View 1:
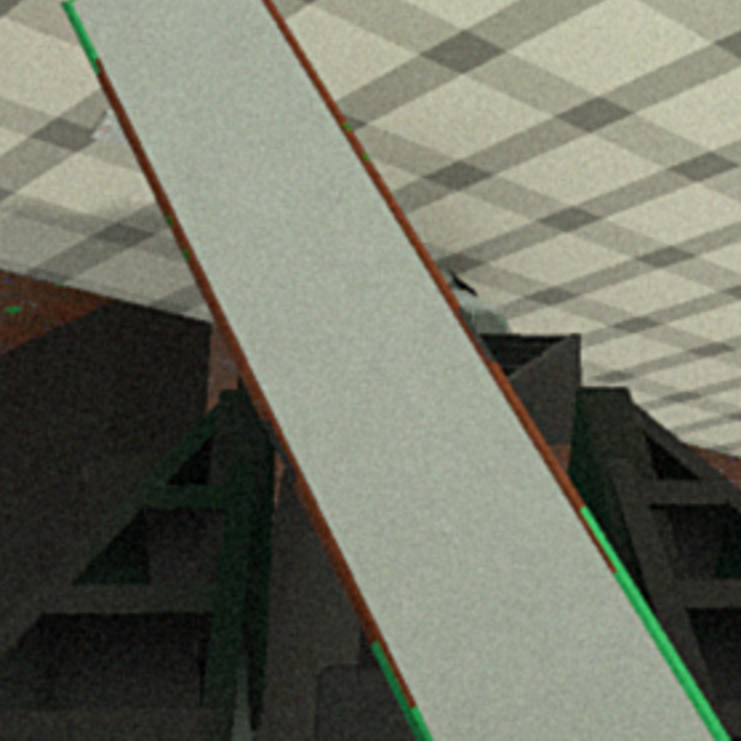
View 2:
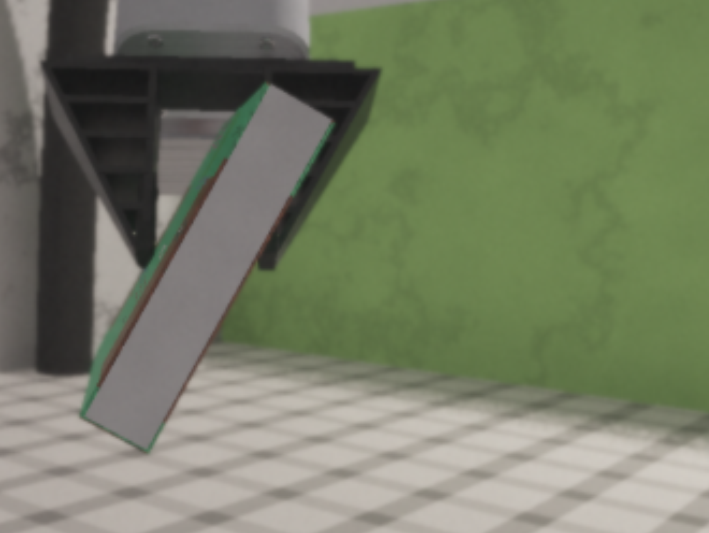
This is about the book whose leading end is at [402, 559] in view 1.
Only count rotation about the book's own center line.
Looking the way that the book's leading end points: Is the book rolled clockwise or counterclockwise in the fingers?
Counterclockwise

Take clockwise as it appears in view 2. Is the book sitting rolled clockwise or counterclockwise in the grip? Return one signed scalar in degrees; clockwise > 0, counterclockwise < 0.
+28
